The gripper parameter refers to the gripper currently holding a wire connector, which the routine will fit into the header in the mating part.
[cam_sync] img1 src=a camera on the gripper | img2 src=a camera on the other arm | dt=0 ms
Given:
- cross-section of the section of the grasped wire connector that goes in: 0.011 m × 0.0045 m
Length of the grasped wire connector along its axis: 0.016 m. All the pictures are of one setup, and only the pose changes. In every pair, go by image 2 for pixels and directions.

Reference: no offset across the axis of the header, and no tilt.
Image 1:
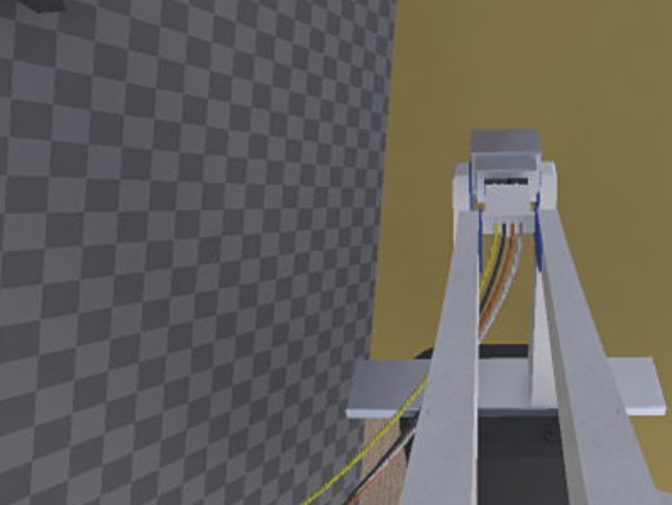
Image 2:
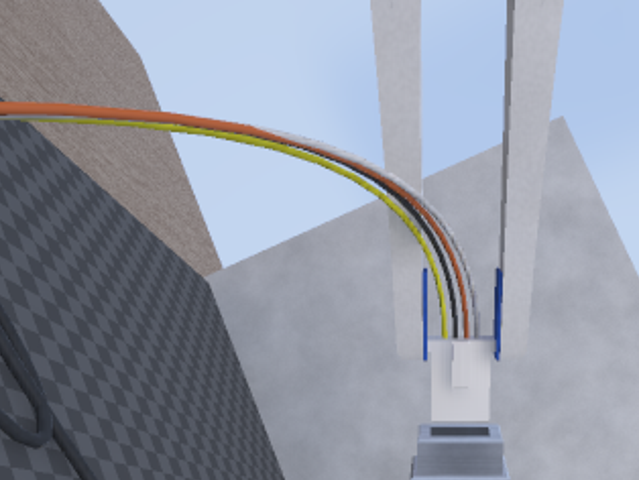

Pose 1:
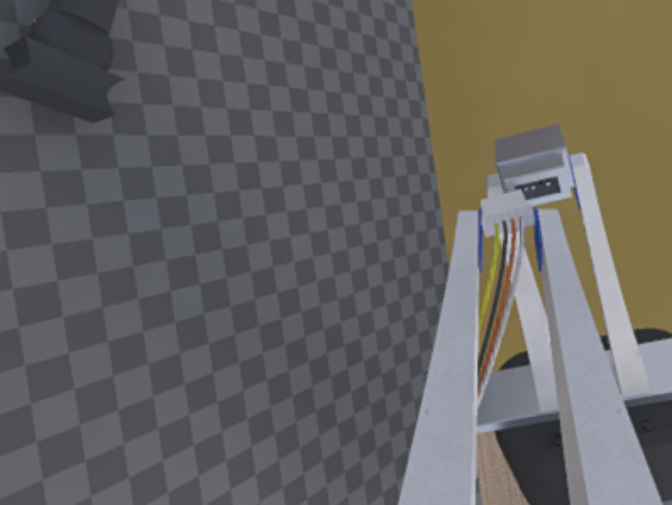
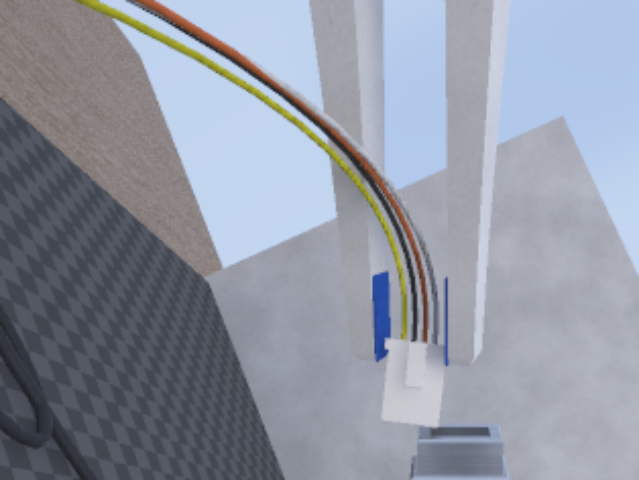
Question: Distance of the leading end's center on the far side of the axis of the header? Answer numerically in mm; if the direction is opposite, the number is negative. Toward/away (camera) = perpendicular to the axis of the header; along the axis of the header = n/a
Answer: 0

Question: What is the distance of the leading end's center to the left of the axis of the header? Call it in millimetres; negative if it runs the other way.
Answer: 10

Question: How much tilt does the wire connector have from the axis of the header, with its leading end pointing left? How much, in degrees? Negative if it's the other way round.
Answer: 7

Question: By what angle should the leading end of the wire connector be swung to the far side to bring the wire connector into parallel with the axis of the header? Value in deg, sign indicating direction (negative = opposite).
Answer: 13
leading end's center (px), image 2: (409, 424)
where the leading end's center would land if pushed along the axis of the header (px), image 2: (410, 432)

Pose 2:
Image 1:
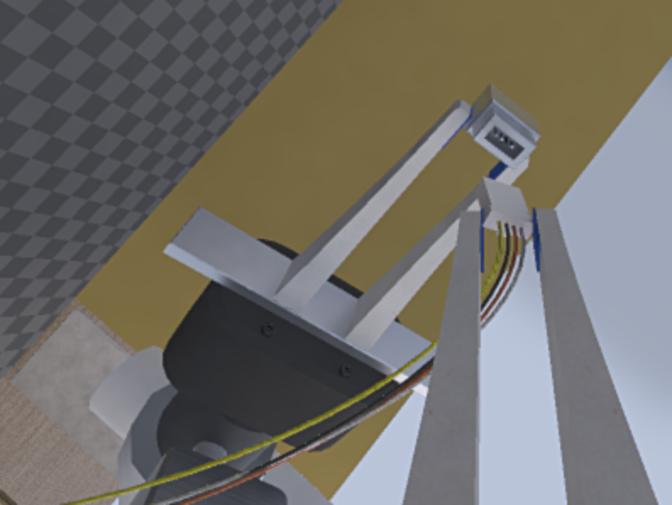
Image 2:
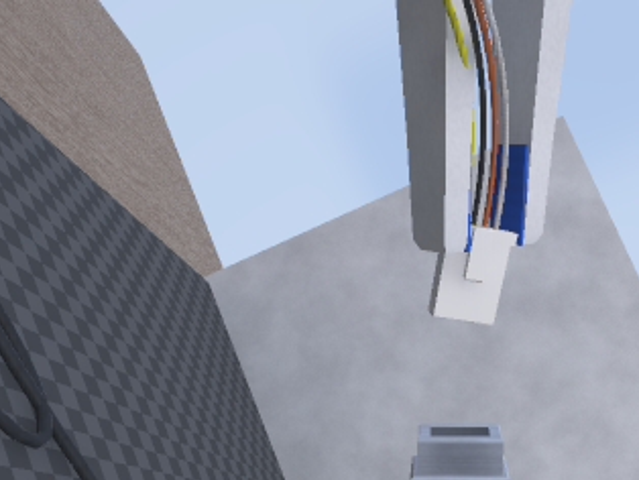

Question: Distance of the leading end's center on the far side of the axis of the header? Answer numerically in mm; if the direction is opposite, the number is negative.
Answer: -5

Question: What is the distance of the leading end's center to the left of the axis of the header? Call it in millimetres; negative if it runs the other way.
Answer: 0

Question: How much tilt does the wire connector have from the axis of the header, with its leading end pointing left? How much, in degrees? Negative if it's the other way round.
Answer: 11
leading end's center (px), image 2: (460, 319)
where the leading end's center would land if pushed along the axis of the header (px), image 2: (458, 439)
